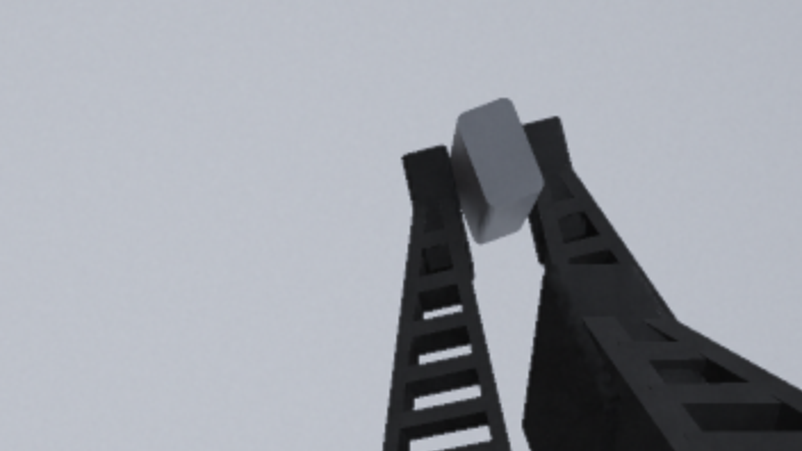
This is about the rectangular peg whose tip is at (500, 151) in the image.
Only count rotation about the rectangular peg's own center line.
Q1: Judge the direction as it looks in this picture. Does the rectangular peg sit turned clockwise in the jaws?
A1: no
